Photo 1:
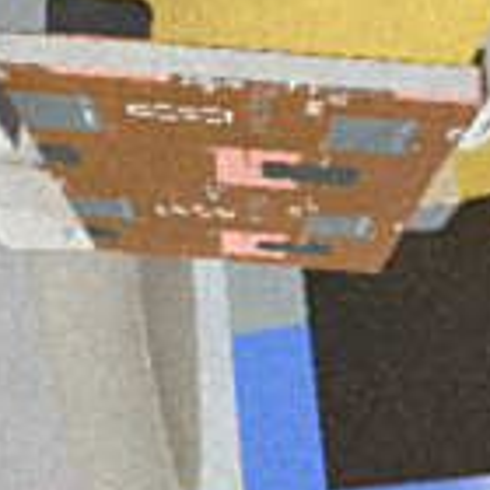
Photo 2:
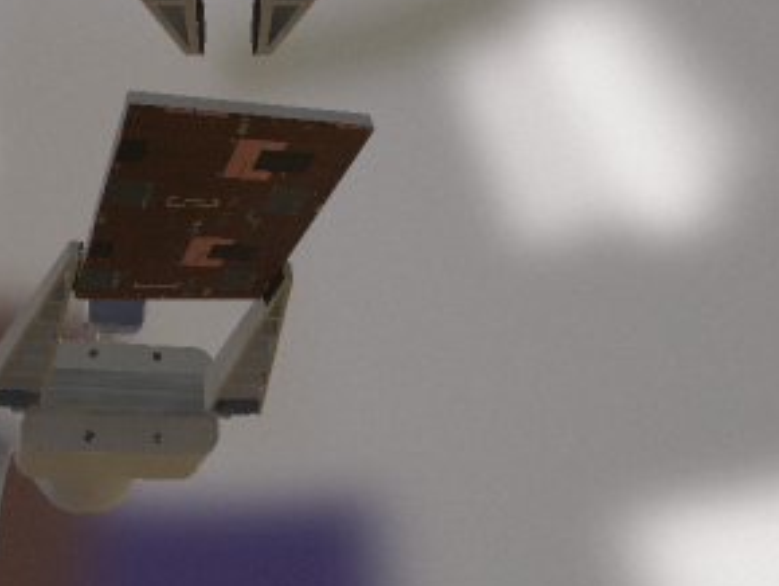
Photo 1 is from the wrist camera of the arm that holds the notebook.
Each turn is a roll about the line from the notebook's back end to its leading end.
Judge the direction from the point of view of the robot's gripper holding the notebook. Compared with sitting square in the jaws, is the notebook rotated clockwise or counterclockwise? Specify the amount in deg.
Clockwise, 5 degrees

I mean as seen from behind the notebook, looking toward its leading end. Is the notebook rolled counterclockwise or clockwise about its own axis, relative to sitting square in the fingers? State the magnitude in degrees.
Clockwise, 5 degrees

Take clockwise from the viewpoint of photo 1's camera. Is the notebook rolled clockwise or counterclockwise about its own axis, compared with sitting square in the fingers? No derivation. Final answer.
Clockwise
